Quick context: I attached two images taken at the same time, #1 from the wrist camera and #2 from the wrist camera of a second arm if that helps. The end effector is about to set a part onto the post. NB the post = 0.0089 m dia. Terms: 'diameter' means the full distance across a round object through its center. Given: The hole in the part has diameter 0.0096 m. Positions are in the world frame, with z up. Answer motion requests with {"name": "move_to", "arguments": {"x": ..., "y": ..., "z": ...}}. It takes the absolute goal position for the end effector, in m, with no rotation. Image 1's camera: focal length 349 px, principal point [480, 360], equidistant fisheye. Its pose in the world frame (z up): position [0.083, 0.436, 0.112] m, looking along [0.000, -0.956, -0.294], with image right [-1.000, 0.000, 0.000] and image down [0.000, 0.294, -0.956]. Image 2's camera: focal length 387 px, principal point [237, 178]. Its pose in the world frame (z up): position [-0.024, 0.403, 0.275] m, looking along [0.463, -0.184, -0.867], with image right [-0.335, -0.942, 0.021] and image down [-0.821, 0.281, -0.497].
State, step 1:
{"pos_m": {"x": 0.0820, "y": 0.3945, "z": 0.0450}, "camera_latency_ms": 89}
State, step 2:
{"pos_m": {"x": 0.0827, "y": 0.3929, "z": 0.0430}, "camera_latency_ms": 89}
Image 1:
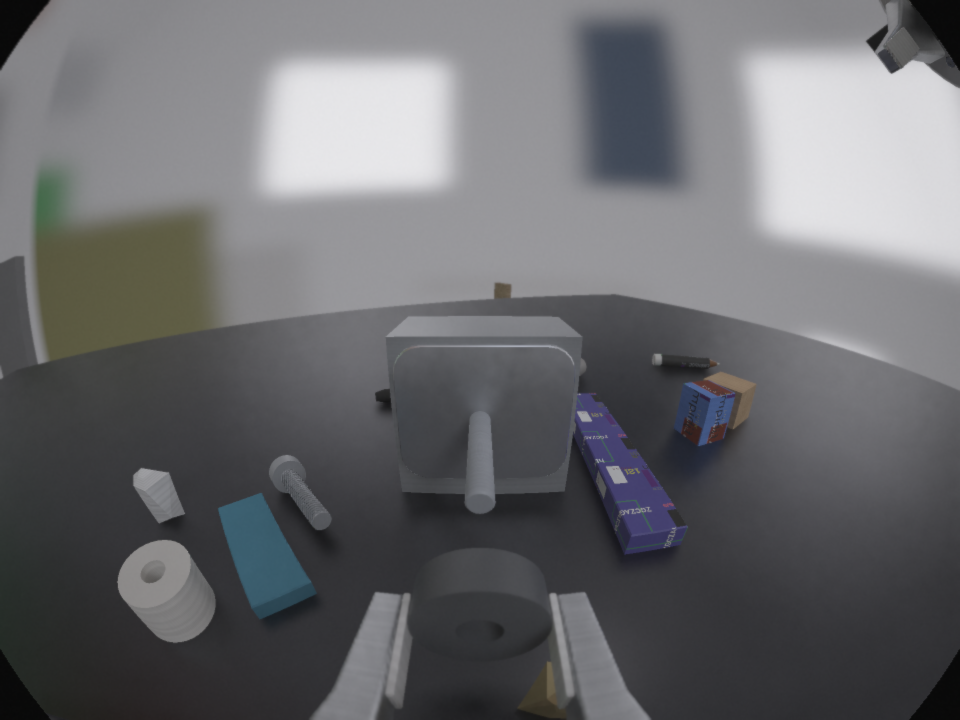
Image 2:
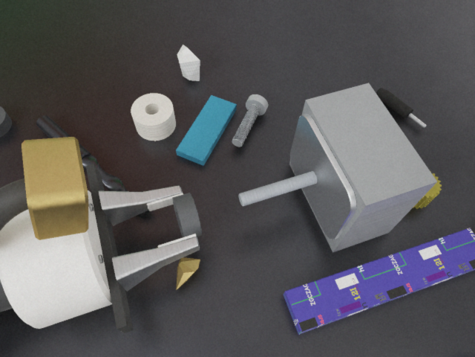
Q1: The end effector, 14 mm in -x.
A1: {"name": "move_to", "arguments": {"x": 0.0687, "y": 0.3929, "z": 0.0430}}
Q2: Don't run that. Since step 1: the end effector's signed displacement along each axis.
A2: {"x": 0.0007, "y": -0.0016, "z": -0.0020}
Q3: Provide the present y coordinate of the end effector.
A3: 0.3929
